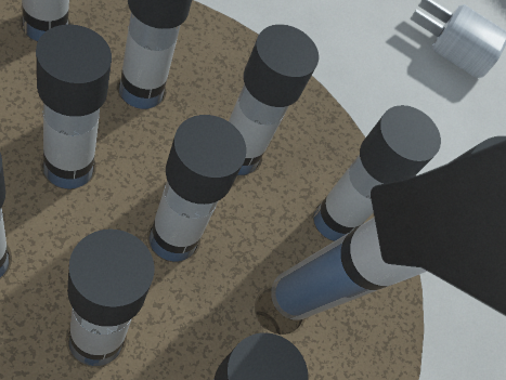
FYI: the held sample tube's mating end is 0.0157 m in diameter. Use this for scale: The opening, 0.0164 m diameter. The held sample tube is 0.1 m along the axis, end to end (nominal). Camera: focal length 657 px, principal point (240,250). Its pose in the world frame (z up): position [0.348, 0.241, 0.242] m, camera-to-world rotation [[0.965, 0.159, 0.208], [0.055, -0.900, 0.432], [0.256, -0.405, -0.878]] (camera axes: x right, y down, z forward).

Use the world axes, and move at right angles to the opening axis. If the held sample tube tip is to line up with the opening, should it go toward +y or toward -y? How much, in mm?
0 mm
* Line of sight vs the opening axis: 27°
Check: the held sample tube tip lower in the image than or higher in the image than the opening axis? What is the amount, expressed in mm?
0 mm
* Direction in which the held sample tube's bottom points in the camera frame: [-0.30, 0.25, 0.92]
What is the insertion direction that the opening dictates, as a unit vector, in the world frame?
[0.00, 0.00, -1.00]
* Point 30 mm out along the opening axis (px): (312,275)
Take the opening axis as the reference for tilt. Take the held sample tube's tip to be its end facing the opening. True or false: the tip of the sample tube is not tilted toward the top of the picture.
False
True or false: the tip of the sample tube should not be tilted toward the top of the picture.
True
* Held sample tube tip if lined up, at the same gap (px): (294,295)
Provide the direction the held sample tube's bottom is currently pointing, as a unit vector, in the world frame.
[-0.05, 0.16, -0.99]
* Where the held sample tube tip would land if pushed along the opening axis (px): (280,309)
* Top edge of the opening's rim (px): (279,286)
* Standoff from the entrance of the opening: 14 mm
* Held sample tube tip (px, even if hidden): (293,295)
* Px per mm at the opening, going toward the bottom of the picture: 2.9
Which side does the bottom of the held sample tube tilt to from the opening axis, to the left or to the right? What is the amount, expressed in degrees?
3° left
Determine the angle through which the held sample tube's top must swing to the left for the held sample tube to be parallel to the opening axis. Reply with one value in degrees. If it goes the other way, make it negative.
3
